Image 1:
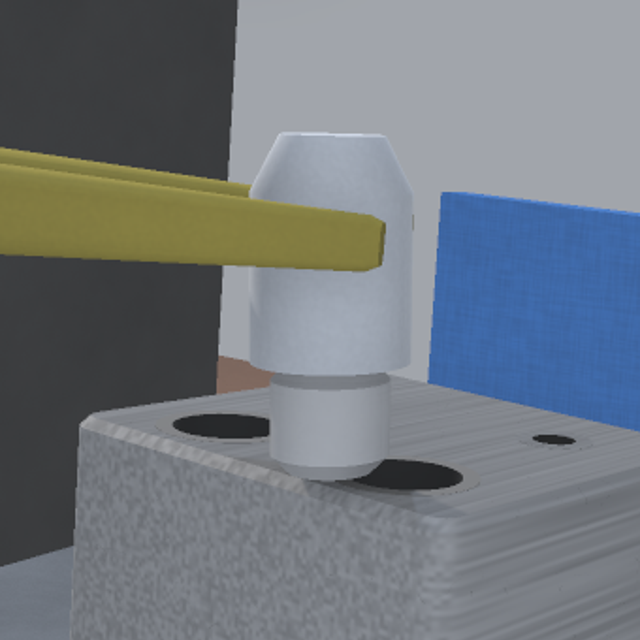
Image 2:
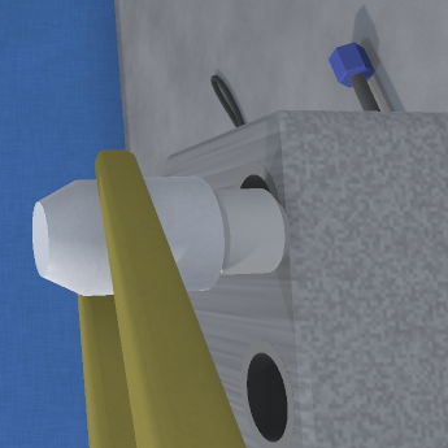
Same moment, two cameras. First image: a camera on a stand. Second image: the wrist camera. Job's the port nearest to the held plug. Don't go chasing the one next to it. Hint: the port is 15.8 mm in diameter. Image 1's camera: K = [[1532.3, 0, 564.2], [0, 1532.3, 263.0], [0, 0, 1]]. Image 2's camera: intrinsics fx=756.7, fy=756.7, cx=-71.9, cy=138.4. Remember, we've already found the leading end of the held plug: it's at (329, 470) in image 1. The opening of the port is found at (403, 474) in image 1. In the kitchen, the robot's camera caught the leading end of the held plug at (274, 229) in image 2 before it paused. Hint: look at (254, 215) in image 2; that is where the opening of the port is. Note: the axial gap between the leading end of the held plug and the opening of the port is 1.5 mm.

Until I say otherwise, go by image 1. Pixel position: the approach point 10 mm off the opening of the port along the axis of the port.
(408, 399)

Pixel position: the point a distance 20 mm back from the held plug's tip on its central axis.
(331, 314)

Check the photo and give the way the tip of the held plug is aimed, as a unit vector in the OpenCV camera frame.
[-0.02, 0.99, 0.11]

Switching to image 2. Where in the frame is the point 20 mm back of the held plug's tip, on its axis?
(165, 234)

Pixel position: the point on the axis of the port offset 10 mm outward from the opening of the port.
(203, 214)

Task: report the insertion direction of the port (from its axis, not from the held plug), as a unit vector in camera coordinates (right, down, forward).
[1.00, 0.01, 0.04]

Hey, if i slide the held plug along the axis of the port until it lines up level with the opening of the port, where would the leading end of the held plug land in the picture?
(282, 229)

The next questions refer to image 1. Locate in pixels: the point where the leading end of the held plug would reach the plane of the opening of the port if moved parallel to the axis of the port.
(329, 481)

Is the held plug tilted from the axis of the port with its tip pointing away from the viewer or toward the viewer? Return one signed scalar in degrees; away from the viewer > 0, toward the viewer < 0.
-1

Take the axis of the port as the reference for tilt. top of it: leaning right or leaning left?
left

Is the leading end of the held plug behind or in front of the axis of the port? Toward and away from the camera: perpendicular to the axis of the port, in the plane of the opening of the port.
in front

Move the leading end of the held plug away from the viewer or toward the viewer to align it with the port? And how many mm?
away, 5.5 mm
